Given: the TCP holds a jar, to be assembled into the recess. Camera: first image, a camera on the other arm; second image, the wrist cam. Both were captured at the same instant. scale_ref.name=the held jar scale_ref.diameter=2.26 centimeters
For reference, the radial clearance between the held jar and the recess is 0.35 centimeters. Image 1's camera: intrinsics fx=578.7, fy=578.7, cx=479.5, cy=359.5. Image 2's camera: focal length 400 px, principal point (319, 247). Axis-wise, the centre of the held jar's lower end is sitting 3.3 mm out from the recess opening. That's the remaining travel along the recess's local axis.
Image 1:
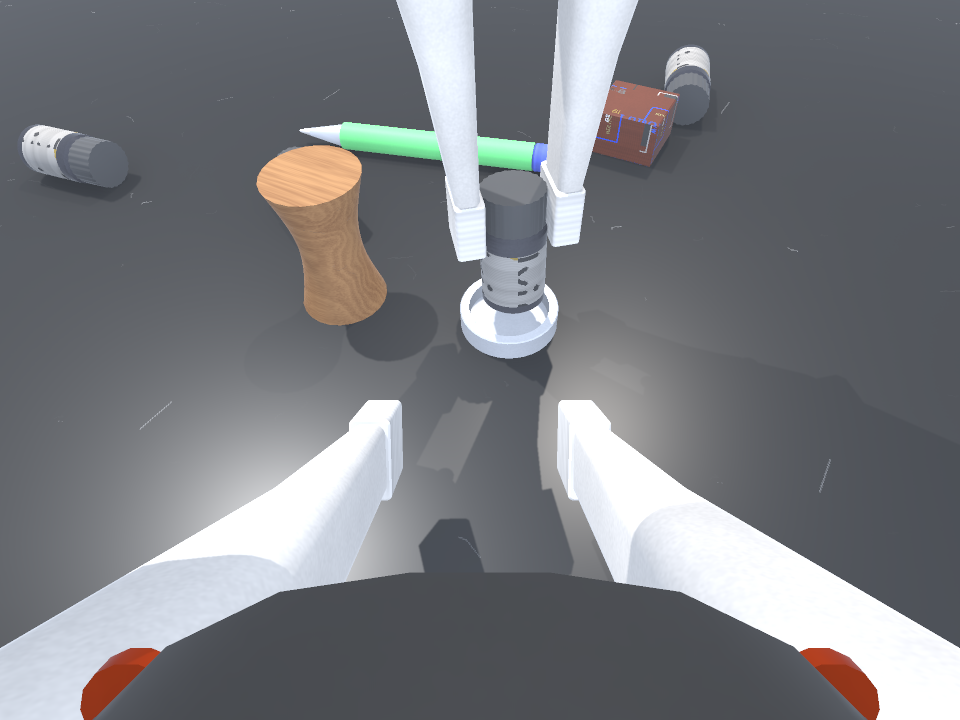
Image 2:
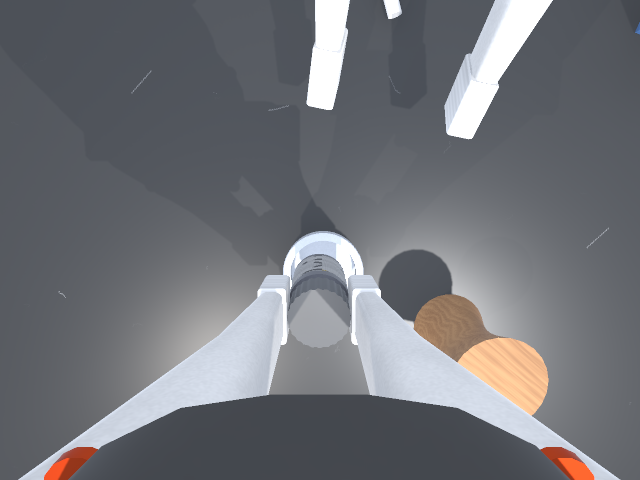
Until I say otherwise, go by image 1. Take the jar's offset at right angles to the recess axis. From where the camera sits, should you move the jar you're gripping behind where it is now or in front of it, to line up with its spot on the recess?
In front
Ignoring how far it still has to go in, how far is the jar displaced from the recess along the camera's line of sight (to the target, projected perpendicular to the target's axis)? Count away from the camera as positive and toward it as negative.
+1.4 mm
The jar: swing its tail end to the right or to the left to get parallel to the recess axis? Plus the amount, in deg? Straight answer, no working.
1 degree right
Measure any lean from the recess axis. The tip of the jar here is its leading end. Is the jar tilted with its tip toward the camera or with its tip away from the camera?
It's tilted 5° with its tip toward the camera.
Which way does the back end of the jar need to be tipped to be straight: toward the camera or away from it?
The back end needs to be tipped toward the camera.
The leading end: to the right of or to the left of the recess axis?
Right
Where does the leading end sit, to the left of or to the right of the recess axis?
Right
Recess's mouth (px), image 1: (509, 305)
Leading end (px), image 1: (513, 296)
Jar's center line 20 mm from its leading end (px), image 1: (513, 252)
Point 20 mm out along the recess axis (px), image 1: (509, 265)
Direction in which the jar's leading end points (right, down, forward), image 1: [0.04, 0.68, 0.73]
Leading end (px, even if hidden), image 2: (319, 277)
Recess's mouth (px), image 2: (323, 273)
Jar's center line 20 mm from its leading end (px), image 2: (319, 293)
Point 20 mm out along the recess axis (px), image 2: (323, 284)
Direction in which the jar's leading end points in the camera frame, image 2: [0.00, -0.24, 0.97]
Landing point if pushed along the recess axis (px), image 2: (319, 275)
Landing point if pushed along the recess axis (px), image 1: (513, 302)
